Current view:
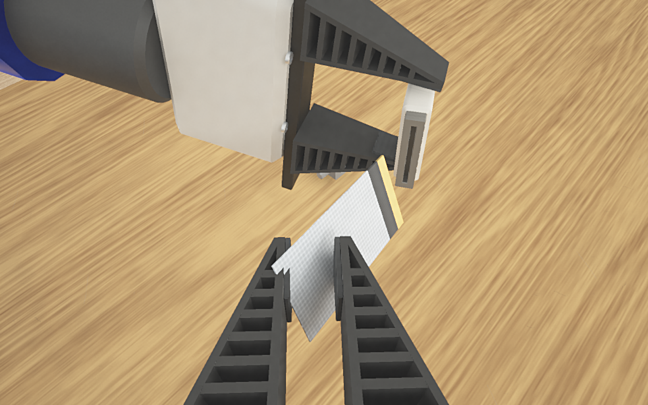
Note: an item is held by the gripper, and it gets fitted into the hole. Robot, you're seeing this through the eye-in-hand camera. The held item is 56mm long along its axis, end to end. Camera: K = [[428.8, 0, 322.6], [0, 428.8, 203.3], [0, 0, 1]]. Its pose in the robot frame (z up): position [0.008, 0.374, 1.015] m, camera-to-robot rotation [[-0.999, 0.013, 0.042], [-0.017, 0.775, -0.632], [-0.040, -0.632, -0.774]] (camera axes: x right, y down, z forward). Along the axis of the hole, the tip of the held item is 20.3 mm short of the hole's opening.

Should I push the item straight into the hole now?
No. Swing the item's rear end 19 deg to the right and 6 deg away from the viewer, pivoting on its leading end. Turn it 25 deg clockwise, as seen from its rear end. Shift the item 3.1 mm to the right and 1.9 mm away from the viewer. Then push it straight in.
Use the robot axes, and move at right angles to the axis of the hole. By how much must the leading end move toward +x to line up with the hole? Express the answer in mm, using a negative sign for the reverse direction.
-2.9
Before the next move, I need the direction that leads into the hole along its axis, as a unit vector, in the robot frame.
[-0.24, -0.97, -0.04]
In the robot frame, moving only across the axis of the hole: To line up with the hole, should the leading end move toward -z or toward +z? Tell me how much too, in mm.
2.1 mm -z
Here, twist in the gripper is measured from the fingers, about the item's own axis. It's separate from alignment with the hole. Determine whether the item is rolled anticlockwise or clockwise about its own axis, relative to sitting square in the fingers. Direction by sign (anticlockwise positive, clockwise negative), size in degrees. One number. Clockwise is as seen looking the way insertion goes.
+24
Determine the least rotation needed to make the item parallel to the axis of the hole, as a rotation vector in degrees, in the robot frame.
[-7, 1, 19]
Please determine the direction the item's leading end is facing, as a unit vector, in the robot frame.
[-0.54, -0.83, -0.15]
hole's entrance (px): (408, 156)
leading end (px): (392, 190)
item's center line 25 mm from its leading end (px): (354, 233)
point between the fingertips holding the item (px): (312, 251)
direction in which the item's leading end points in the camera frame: [0.56, -0.55, 0.62]
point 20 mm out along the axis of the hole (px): (401, 195)
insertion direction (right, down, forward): [0.26, -0.73, 0.64]
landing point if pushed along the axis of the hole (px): (401, 151)
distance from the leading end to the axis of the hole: 3.7 mm
